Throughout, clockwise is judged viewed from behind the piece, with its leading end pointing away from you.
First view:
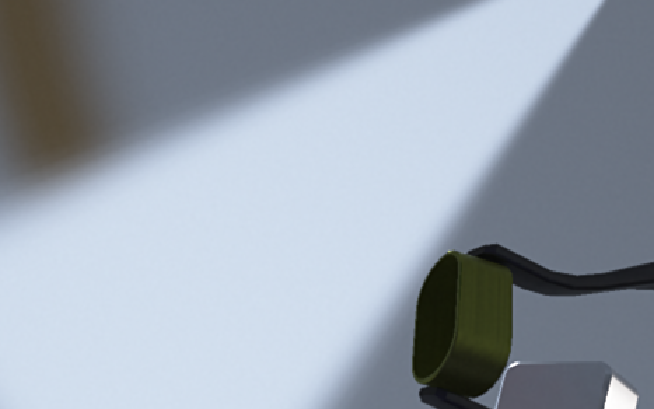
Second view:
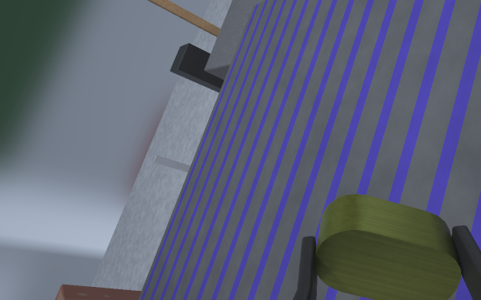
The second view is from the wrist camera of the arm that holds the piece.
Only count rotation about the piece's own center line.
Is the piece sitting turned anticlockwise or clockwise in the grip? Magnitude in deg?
clockwise, 19 deg
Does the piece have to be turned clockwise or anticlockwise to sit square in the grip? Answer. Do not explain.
anticlockwise
